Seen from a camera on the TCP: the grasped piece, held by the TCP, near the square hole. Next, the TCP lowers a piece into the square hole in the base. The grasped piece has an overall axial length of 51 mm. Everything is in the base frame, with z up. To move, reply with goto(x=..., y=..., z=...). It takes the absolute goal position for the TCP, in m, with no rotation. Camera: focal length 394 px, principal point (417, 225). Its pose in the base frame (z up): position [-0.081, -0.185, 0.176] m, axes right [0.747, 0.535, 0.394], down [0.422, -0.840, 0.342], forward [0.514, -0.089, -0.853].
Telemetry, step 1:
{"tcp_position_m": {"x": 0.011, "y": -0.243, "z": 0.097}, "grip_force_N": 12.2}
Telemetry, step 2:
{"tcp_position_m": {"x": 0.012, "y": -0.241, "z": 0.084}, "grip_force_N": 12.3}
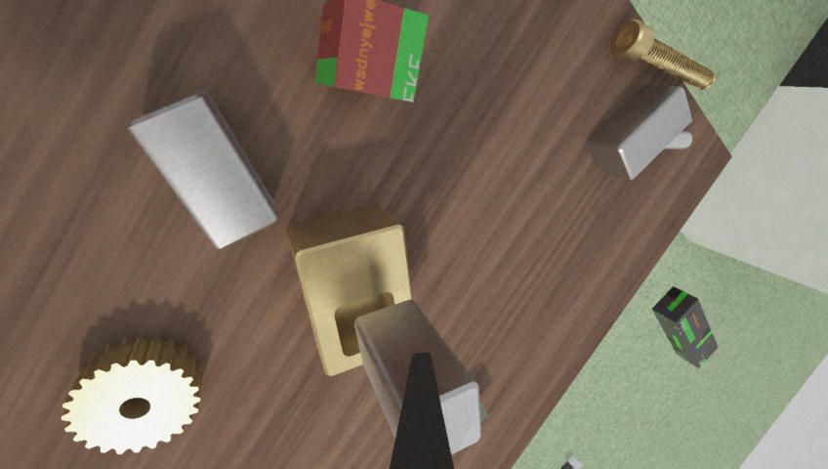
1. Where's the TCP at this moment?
{"x": 0.012, "y": -0.241, "z": 0.084}

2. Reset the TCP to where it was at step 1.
goto(x=0.011, y=-0.243, z=0.097)
